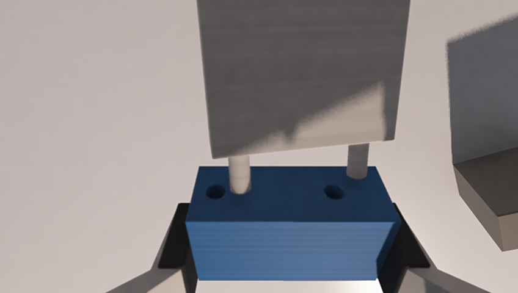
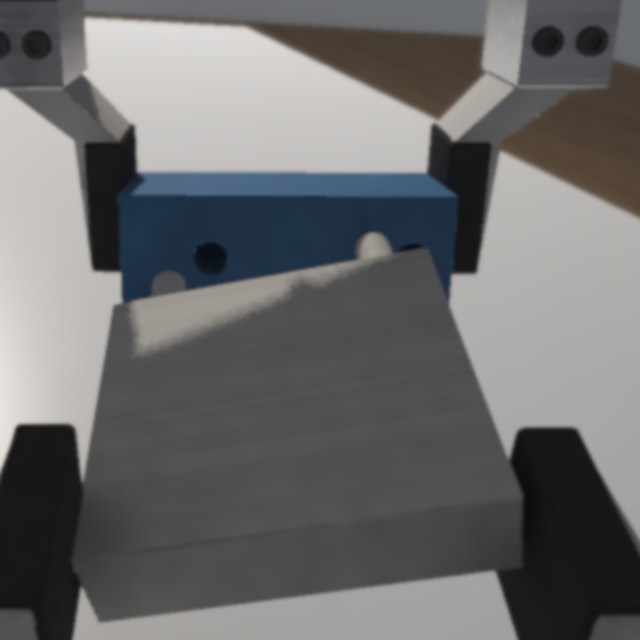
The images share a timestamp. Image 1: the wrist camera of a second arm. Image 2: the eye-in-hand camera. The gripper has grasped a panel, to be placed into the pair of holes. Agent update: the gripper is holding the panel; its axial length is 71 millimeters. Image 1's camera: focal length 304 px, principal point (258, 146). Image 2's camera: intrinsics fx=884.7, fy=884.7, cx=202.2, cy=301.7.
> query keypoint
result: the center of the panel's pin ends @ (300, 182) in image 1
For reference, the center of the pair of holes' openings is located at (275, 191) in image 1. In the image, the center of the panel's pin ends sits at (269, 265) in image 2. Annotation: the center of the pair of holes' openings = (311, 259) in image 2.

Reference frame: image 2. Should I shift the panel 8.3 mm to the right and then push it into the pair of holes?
No. Tilt the panel's tail end 2.0 degrees to the left and 18.0 degrees toward the top of the picture, pivoting on its leading end. Turn it 12.1 degrees clockwise, as seen from its tail end. Then make that move, and slide it straight in.
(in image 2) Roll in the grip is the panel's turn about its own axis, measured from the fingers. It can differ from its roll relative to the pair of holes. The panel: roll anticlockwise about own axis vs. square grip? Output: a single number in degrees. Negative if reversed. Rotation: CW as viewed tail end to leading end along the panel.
12.6
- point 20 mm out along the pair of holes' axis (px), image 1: (277, 143)
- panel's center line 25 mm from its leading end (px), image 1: (301, 107)
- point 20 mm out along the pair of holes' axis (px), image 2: (318, 286)
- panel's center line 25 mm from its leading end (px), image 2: (276, 343)
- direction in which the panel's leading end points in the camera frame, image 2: [0.01, -0.56, 0.83]
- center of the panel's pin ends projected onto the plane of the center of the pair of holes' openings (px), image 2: (268, 260)
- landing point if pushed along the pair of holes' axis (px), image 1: (299, 190)
